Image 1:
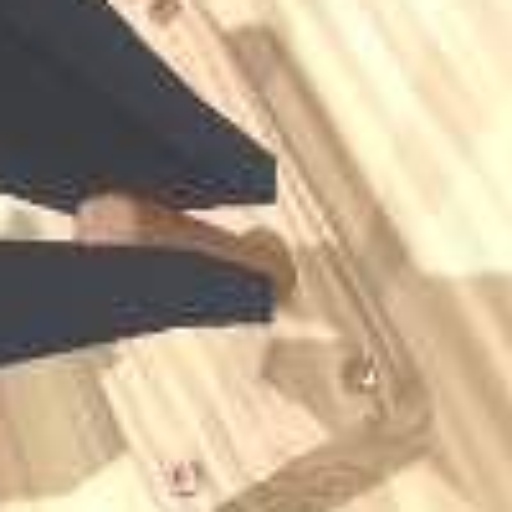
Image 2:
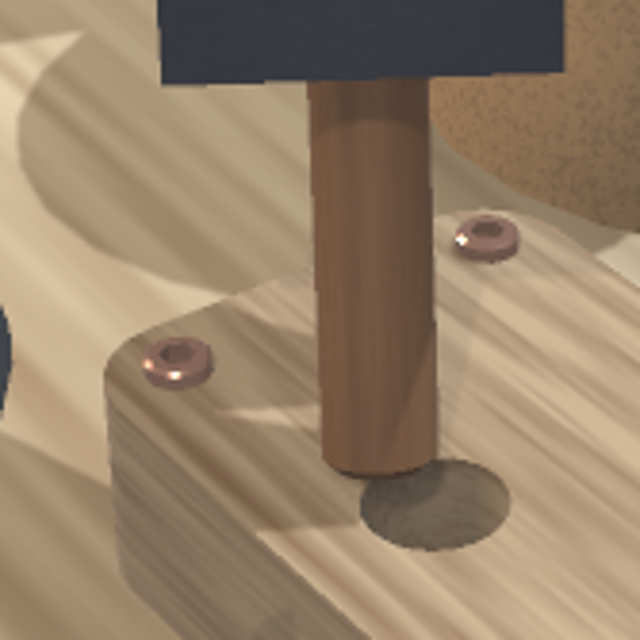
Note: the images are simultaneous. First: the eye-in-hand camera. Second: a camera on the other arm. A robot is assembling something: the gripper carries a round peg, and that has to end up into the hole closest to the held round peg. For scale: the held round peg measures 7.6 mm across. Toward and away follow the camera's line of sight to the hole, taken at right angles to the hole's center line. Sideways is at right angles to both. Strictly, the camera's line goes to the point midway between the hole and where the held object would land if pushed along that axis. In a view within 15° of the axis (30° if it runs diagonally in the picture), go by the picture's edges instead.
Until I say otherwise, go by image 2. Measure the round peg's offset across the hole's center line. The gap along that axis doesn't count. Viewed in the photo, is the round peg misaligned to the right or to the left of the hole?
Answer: Left

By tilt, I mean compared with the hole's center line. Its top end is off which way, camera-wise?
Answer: Away from the camera.

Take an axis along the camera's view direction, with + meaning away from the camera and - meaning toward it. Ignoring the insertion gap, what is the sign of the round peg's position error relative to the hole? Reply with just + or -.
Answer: +

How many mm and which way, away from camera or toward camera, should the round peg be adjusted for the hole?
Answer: 3.1 mm toward the camera.
